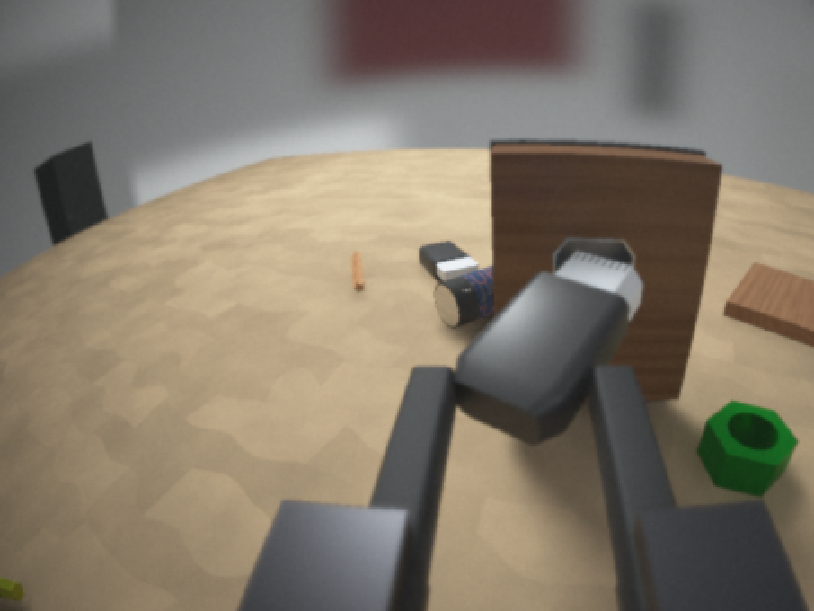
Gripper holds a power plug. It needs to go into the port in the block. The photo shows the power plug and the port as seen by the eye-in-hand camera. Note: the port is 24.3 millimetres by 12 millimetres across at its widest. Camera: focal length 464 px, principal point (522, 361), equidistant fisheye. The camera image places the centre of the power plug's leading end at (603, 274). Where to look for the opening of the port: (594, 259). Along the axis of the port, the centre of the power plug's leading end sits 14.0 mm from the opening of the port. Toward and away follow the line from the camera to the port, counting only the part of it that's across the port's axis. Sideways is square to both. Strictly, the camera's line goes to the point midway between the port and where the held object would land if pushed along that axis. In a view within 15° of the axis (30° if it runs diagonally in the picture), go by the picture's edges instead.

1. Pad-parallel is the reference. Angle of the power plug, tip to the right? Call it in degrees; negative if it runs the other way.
+31
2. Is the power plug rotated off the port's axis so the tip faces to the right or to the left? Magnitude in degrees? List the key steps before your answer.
Tip at (603, 274)
50 mm back along its center line: (511, 393)
If it were straight, that would be at (641, 377)
The difference has a component of 133.1 px to the left
At about 4.89 px/mm, that's 133.1 / 4.89 = 27.2 mm
Its back end leans asin(27.2 / 50) = 33° that way, so its tip points to the right
Final answer: 33 degrees right
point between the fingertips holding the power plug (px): (522, 387)
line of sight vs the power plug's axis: 39 degrees
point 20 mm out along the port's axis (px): (604, 285)
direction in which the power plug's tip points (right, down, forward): [0.51, -0.63, 0.59]
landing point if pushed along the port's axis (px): (596, 257)
